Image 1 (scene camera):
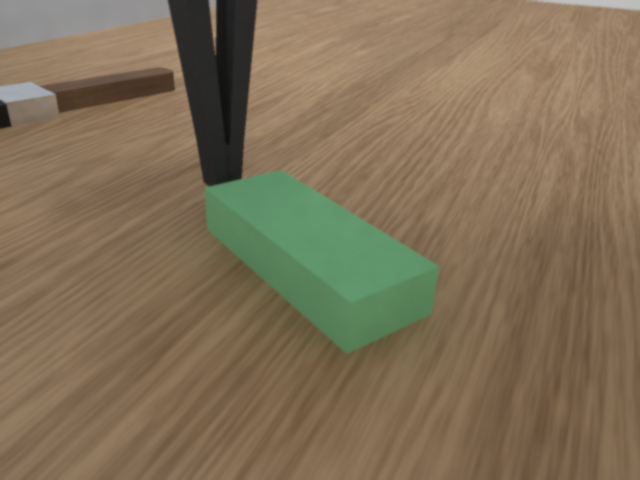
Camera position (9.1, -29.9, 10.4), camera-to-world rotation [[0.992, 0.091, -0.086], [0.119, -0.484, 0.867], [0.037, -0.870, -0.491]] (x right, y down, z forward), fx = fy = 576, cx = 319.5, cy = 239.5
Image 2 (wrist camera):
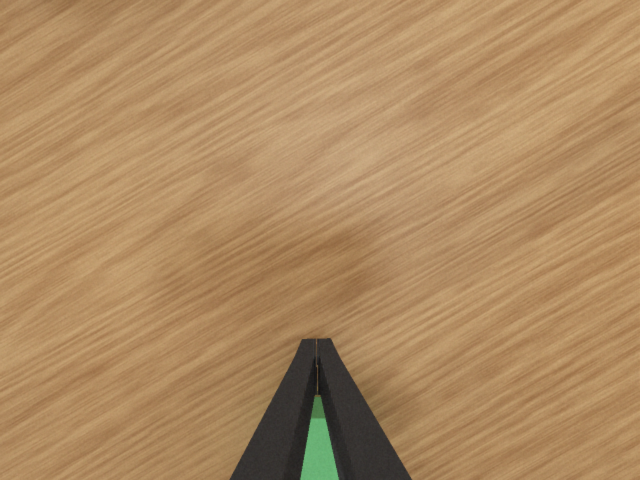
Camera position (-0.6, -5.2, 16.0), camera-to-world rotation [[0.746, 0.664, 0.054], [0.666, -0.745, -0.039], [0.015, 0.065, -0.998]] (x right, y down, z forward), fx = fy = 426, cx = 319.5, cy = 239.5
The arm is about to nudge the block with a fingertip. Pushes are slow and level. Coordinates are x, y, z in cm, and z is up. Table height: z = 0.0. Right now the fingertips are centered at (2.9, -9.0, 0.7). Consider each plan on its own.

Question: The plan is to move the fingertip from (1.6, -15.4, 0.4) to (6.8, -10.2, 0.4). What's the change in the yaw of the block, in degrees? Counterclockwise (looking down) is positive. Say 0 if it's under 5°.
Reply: -46

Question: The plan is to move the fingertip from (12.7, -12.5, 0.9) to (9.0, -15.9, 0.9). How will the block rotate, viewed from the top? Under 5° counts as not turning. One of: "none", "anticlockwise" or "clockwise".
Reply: clockwise

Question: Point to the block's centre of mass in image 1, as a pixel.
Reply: (308, 245)
